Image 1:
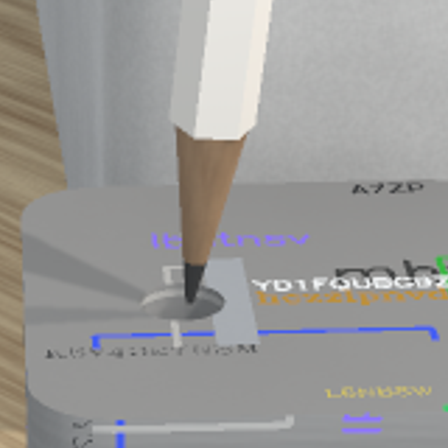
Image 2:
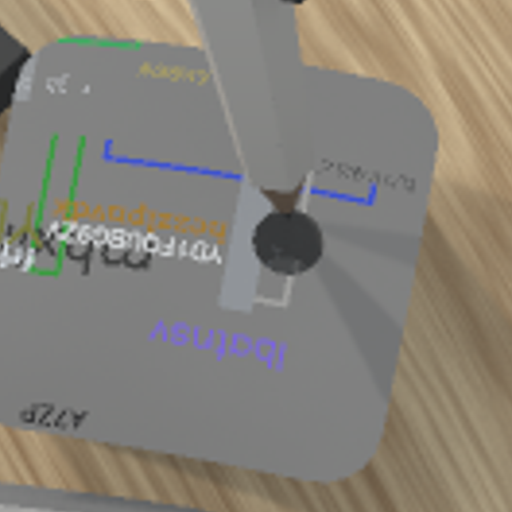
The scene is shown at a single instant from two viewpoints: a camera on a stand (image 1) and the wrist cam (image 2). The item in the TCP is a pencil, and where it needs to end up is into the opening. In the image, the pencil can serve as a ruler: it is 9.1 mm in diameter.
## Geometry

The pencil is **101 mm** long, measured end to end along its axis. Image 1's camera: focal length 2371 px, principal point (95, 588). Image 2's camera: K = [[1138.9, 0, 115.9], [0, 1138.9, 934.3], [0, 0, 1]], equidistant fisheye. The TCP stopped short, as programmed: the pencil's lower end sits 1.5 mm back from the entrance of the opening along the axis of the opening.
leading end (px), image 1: (189, 301)
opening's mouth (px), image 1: (181, 301)
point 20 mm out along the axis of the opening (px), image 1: (183, 130)
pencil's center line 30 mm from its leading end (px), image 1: (221, 46)
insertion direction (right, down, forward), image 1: [0.01, 0.84, 0.54]
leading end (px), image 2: (287, 216)
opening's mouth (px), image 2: (288, 241)
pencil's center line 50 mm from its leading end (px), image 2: (253, 58)
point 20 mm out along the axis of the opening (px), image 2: (290, 209)
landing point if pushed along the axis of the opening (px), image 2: (287, 218)
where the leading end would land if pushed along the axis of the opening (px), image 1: (189, 314)
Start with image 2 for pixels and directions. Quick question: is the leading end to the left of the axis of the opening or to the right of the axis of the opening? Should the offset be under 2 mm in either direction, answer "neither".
neither
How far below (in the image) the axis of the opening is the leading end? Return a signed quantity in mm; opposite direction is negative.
-3.3
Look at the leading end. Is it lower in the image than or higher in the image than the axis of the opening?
higher
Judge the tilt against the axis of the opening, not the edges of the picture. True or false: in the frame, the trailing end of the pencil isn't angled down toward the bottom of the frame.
True
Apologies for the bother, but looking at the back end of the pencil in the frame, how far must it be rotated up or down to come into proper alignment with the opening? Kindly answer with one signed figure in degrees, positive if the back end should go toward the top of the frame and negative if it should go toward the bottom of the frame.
-6°
